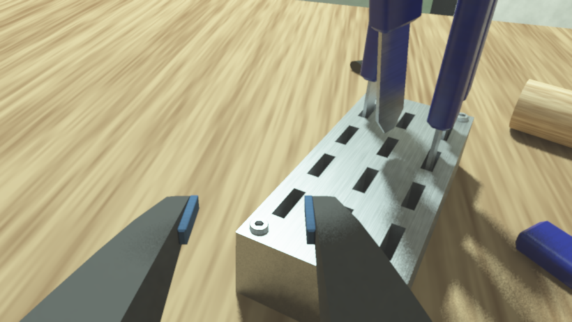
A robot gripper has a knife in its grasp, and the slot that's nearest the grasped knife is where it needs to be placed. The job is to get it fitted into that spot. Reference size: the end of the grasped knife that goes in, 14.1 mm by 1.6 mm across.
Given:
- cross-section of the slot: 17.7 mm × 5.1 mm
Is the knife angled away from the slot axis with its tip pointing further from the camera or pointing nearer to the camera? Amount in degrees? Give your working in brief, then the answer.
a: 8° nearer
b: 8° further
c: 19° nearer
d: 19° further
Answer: If it were straight, the knife would be seen about 62° from end-on
It's seen about 54° from end-on
Its tail end leans 62 - 54 = 8° nearer to the camera, so its tip points further from the camera
So: b

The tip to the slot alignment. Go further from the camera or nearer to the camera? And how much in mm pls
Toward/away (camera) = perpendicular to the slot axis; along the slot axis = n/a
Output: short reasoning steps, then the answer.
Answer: Tip at [388, 130], slot at [387, 147]
Gap along the axis ≈ 10.4 mm
Pushed straight in, it lands at [384, 151]
Its miss has a component of 5.2 px nearer to the camera
Scale that way ≈ 1.18 px/mm
Offset = 5.2 / 1.18 = 4.4 mm
So: 4.4 mm further

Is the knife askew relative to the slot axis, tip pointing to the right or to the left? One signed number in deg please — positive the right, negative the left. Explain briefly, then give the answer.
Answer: Tip at [388, 130]
50 mm back along its center line: [395, 13]
If it were straight, that would be at [414, 7]
The difference has a component of 17.3 px to the left
At about 2.91 px/mm, that's 17.3 / 2.91 = 5.9 mm
Its tail end leans asin(5.9 / 50) = 7° that way, so its tip points to the right
So: 7

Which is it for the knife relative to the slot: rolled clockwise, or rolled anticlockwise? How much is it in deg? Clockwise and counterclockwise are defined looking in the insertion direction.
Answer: 27° clockwise

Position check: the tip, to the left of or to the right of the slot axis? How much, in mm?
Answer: 1.1 mm left

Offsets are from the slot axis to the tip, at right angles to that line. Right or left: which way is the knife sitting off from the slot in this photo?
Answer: left
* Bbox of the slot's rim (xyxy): [375, 136, 399, 158]
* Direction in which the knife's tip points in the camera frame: [0.09, 0.76, 0.64]
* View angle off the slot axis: 60°
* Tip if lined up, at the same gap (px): [392, 126]
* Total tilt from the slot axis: 11°
